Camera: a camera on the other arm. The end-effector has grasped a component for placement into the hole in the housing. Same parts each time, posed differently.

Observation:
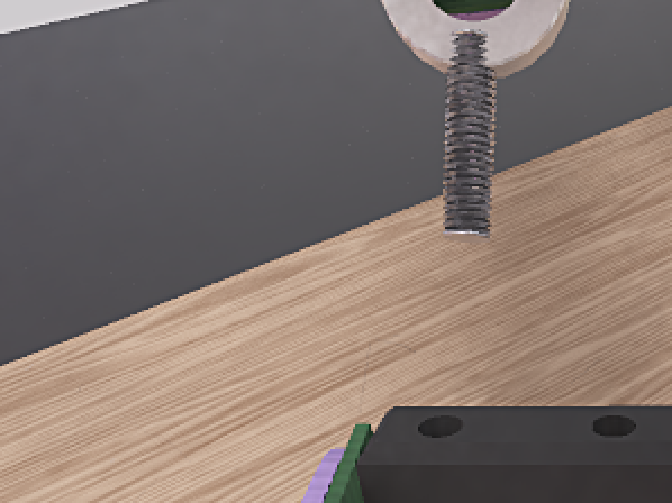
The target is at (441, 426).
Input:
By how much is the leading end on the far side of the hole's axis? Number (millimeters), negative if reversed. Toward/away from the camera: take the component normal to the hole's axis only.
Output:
-7
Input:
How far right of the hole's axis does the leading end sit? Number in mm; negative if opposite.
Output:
6
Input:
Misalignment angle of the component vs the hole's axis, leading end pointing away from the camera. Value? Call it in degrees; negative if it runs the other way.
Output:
-25

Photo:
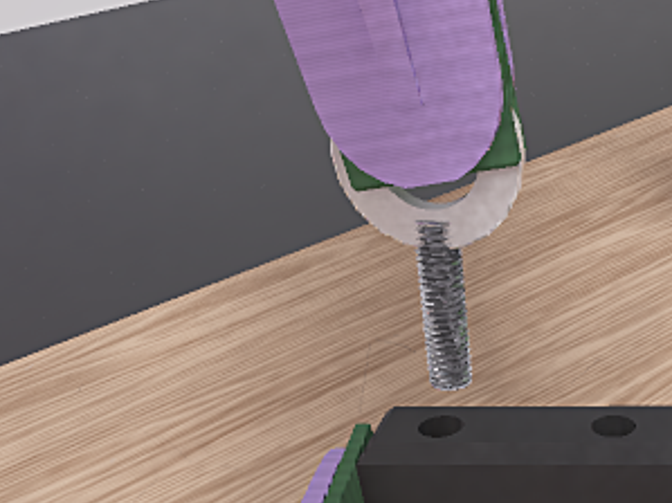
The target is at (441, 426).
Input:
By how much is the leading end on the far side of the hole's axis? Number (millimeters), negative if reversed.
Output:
-1
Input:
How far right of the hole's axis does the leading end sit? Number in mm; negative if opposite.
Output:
2
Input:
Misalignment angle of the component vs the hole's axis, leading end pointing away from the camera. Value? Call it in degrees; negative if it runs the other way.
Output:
1

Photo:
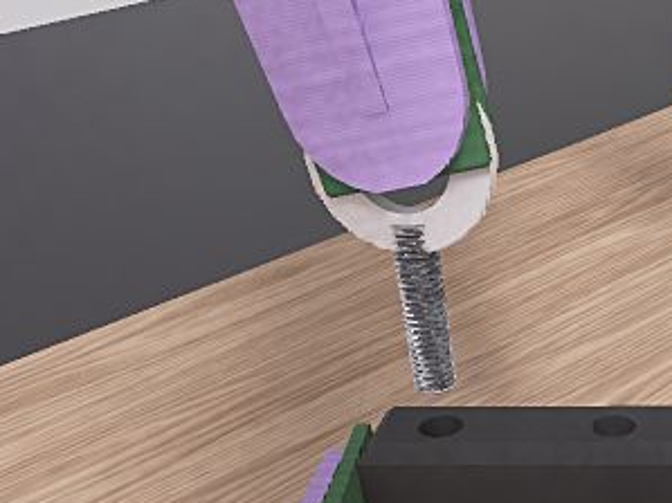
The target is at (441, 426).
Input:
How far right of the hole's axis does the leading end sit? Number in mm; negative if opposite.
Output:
0
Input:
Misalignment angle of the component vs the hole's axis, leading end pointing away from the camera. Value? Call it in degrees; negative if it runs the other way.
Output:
0

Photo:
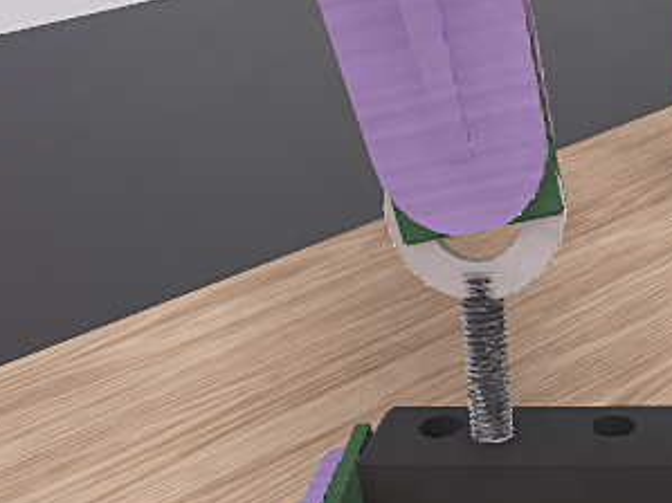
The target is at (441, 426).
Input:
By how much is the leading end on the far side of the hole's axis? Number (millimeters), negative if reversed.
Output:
-6
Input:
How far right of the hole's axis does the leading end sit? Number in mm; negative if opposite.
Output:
7
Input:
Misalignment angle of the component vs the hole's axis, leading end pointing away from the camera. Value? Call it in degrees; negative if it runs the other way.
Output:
-10

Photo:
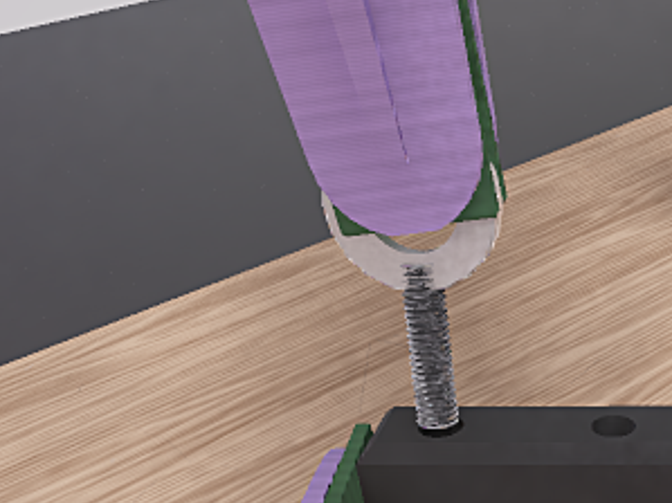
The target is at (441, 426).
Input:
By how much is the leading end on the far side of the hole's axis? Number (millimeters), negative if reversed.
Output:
0
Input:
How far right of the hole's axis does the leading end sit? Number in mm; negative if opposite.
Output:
0
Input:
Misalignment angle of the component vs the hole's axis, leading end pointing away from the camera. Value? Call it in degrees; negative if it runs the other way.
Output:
-8

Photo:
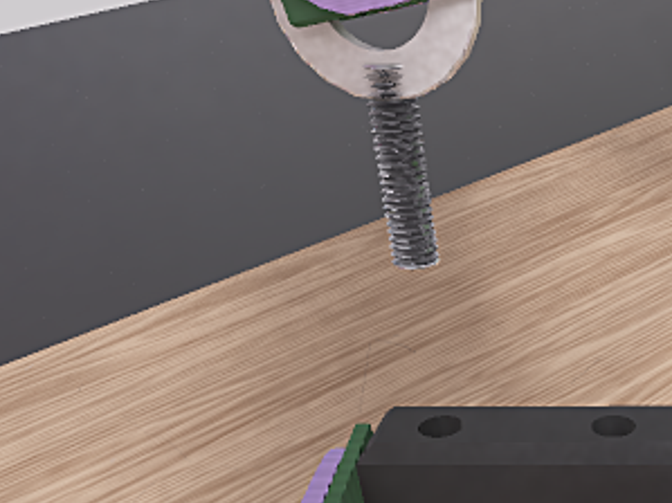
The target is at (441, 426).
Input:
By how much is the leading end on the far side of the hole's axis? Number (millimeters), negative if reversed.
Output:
0
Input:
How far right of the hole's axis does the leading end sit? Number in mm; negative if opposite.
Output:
0
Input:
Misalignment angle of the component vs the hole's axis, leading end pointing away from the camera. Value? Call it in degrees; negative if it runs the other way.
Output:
0

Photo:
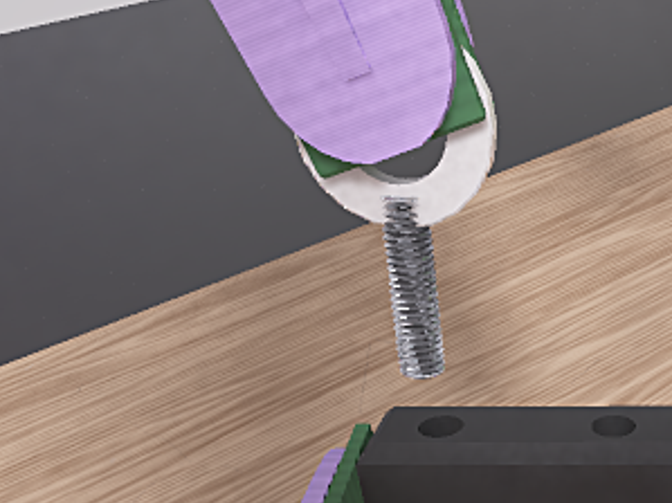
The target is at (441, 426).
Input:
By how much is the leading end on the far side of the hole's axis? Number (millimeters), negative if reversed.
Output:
-4
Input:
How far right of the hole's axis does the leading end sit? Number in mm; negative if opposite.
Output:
-1
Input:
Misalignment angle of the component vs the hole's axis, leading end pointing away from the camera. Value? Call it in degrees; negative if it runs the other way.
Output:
0

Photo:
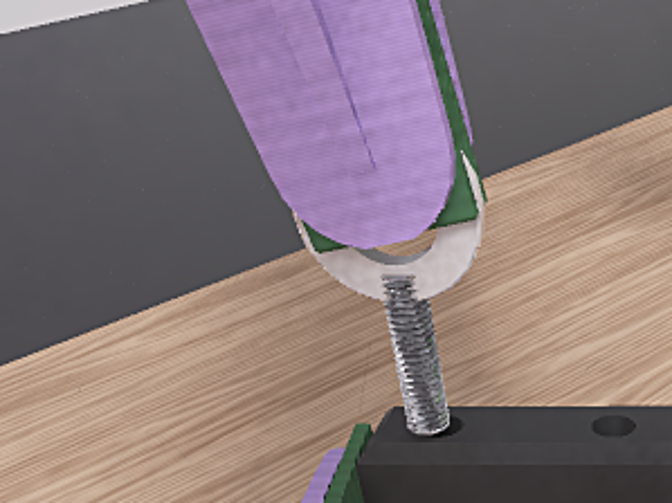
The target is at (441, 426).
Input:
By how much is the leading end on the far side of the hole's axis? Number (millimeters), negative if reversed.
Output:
-1
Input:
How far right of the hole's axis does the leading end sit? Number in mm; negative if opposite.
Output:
-2
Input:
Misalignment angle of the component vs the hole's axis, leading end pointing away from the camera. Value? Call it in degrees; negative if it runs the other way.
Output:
2
